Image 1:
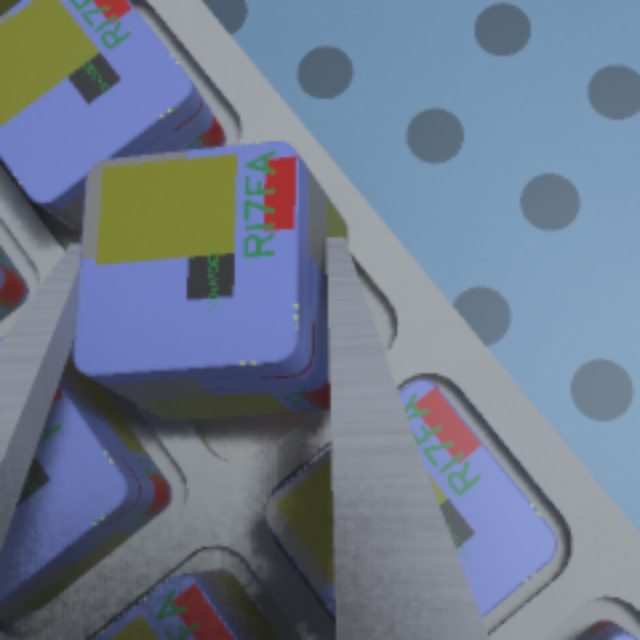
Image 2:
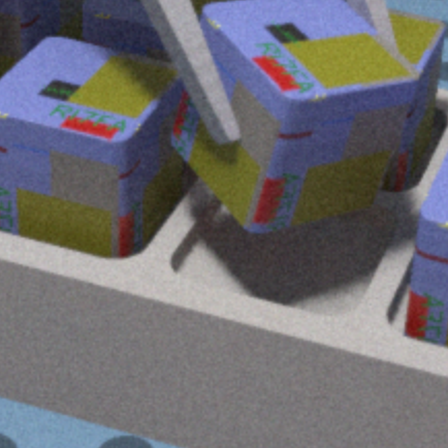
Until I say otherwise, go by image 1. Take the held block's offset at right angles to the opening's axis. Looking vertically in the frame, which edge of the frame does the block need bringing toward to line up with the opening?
The top edge
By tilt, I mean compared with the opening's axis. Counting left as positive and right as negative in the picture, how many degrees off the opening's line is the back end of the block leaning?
8°
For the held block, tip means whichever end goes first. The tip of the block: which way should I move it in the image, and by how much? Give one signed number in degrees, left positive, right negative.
8°
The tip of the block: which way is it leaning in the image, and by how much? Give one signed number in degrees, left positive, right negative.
-8°
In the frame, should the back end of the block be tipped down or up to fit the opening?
down
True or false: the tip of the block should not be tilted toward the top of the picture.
False
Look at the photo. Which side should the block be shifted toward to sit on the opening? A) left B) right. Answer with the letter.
A
